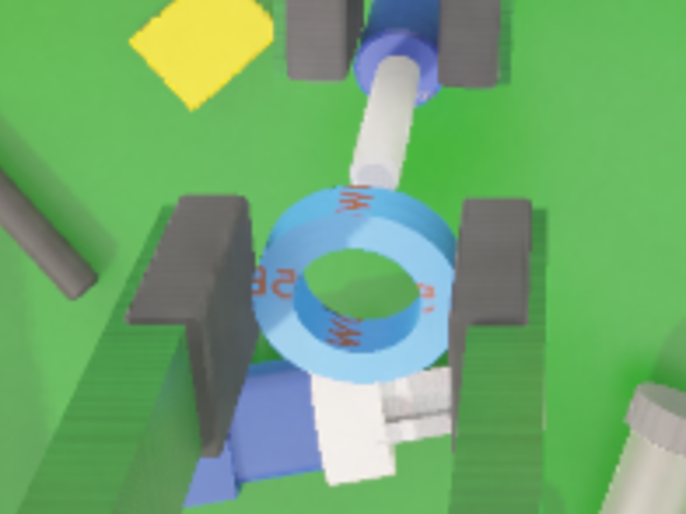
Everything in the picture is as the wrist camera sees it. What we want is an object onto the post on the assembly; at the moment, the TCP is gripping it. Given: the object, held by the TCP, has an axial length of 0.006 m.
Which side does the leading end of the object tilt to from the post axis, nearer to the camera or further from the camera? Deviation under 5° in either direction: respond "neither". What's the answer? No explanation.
neither
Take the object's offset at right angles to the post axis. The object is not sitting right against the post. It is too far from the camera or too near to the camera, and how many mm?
Too far from the camera, by 6.3 mm.
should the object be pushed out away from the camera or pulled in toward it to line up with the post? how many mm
pulled in toward the camera, 6.3 mm
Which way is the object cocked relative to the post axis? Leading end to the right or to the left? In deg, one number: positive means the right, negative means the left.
0.9
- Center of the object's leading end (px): [365, 269]
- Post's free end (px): [374, 178]
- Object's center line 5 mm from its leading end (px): [358, 295]
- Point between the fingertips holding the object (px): [360, 263]
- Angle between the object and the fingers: 1.2°
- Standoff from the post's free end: 9.6 mm
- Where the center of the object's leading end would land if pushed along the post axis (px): [375, 221]
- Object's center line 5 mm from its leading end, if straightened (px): [359, 296]
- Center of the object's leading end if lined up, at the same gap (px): [363, 224]
